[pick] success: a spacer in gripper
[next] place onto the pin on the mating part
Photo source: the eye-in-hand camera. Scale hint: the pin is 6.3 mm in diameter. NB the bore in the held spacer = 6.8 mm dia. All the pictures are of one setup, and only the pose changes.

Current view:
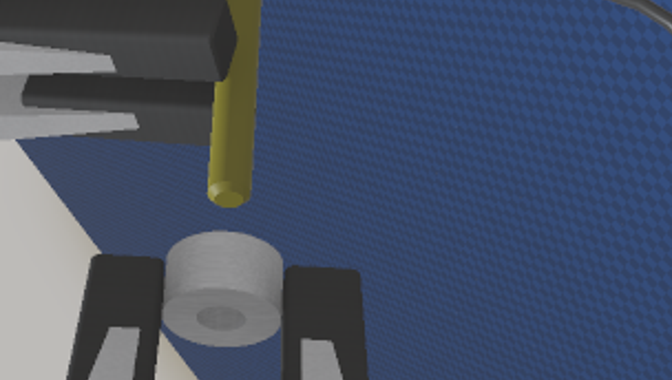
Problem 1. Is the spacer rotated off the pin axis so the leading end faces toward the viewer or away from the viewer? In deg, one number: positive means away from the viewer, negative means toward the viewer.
0
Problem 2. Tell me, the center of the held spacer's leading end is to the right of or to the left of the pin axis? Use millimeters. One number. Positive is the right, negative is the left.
0.0
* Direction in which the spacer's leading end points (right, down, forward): [0.10, -0.87, 0.49]

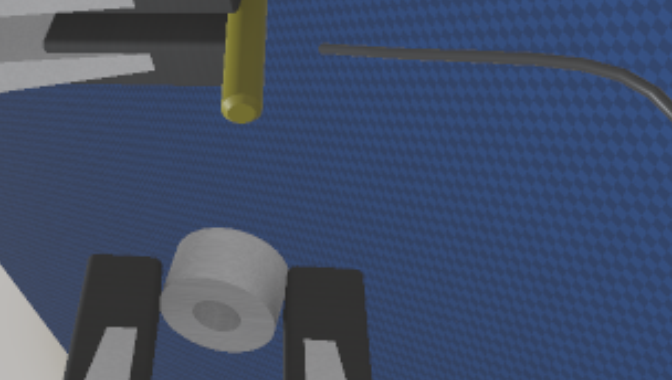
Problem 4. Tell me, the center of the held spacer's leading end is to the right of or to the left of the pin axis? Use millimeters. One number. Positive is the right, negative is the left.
0.1
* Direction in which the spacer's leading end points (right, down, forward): [0.30, -0.78, 0.55]

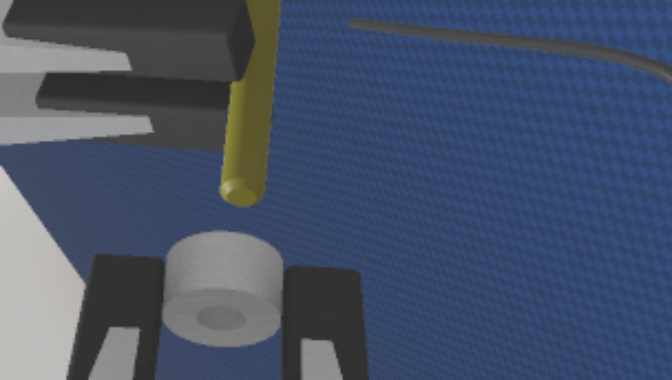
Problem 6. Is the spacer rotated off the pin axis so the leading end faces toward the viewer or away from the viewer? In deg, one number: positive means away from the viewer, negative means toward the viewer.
-3
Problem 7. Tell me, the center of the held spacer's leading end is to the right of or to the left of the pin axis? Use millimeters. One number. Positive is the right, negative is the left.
-1.5
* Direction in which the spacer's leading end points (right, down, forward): [0.10, -0.87, 0.49]

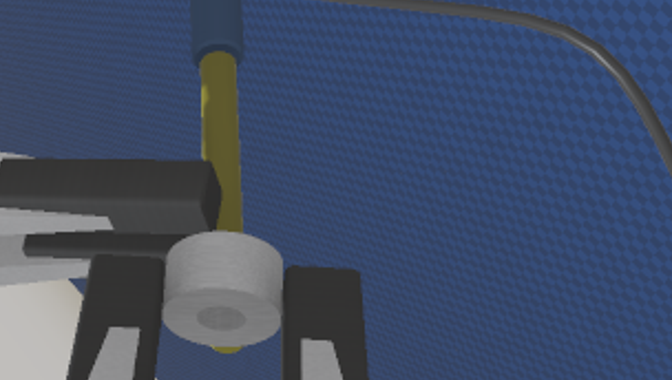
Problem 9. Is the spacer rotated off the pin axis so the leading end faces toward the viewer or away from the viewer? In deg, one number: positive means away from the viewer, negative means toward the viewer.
1
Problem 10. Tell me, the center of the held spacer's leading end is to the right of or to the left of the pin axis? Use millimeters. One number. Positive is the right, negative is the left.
0.0
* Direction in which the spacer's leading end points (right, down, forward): [0.10, -0.87, 0.49]
